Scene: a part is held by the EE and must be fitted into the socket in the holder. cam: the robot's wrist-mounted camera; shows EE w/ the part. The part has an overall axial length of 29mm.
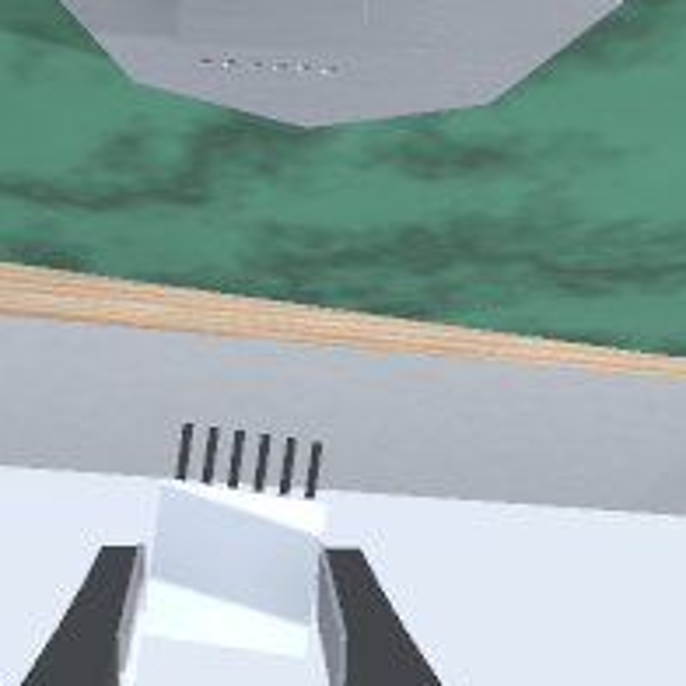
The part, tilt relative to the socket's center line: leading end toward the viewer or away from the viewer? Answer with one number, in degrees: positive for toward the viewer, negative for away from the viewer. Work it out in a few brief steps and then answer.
If it were straight, the part would be seen about 77° from end-on
It's seen about 85° from end-on
Its back end leans 85 - 77 = 8° away from the viewer, so its leading end points toward the viewer
=> 8
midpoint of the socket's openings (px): (267, 65)
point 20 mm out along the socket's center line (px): (261, 204)
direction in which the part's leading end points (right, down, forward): [0.14, -0.99, -0.05]
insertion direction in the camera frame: [0.04, -1.00, 0.09]
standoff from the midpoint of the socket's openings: 52.4 mm
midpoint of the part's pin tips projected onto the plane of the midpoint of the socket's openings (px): (269, 59)
